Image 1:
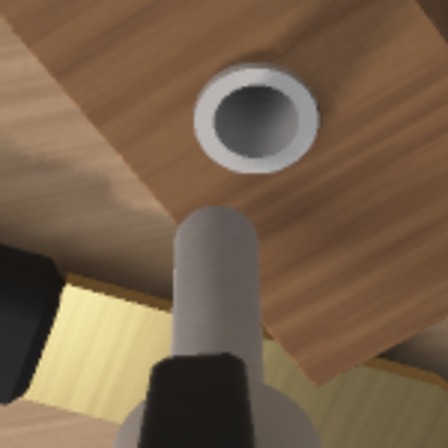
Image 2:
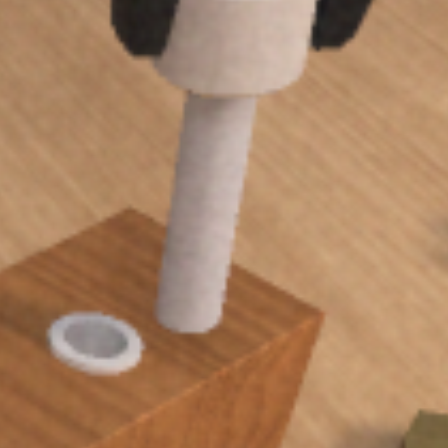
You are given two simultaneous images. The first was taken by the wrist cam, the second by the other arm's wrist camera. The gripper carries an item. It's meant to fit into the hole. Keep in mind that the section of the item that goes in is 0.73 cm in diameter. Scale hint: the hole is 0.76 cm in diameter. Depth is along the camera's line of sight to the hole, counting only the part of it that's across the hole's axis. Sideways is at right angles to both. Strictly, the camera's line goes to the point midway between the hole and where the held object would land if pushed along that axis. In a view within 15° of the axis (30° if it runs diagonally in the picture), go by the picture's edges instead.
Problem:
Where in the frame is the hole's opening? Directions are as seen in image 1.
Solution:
(256, 122)
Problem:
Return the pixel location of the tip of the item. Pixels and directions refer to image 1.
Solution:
(216, 242)
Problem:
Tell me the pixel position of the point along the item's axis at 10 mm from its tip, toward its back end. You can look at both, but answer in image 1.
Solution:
(216, 301)
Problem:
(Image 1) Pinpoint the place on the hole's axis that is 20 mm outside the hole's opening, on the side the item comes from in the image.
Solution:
(261, 255)
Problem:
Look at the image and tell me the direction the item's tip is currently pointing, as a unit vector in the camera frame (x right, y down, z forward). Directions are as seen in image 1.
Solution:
[-0.02, -0.36, 0.93]
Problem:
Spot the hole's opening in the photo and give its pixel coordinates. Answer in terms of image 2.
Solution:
(95, 339)
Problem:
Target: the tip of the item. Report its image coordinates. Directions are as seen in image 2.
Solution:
(187, 314)
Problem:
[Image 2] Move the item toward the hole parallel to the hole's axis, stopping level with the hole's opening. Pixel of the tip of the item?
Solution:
(176, 355)
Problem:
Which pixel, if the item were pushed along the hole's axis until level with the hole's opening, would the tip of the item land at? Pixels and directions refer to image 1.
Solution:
(216, 204)
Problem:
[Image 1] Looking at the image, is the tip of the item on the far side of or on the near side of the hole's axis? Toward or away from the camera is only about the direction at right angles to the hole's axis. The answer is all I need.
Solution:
Far side
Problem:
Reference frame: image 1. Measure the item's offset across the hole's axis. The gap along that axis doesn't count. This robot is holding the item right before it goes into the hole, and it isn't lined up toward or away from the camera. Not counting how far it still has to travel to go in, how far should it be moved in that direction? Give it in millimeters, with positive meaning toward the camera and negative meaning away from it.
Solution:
+9 mm
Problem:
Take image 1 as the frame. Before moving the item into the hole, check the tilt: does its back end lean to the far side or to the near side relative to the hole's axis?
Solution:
Near side
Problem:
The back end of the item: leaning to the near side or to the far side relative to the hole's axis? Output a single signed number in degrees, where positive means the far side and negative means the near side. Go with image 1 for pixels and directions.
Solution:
-6
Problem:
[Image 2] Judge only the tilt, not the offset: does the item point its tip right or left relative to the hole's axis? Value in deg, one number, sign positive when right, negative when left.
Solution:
6
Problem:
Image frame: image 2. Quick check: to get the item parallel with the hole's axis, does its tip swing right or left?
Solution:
Left
